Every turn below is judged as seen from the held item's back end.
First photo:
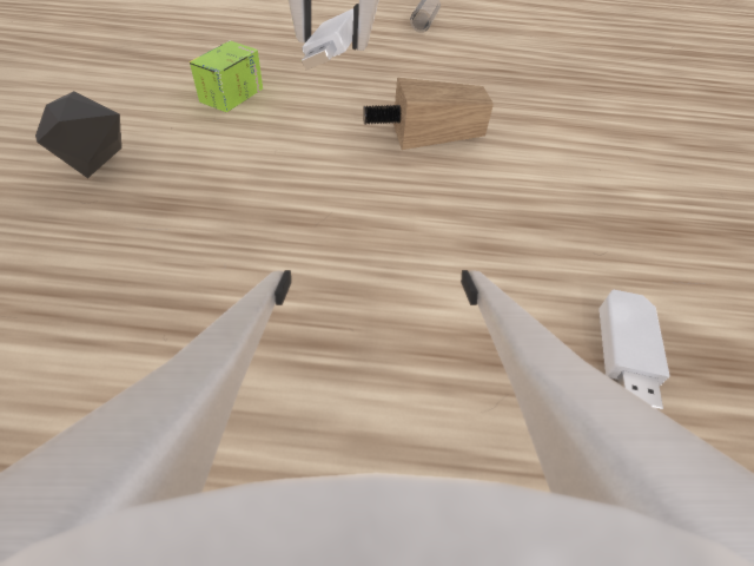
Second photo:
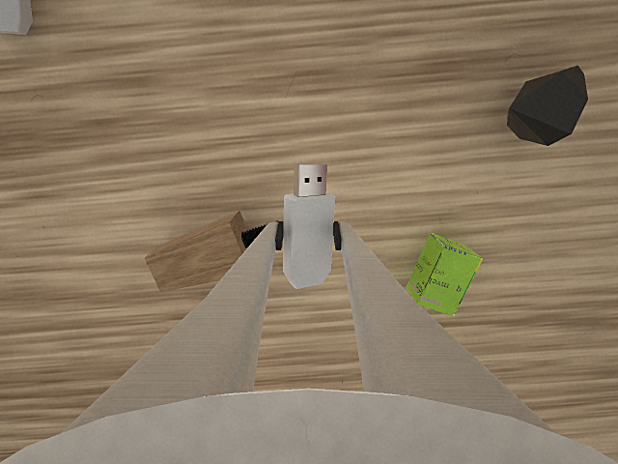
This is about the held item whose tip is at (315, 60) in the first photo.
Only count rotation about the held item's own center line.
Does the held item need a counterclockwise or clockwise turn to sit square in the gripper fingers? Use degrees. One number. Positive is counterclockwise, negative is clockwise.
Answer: 28
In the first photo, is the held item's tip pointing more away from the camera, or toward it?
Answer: toward
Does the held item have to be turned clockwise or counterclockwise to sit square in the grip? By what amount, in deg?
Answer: counterclockwise, 28°
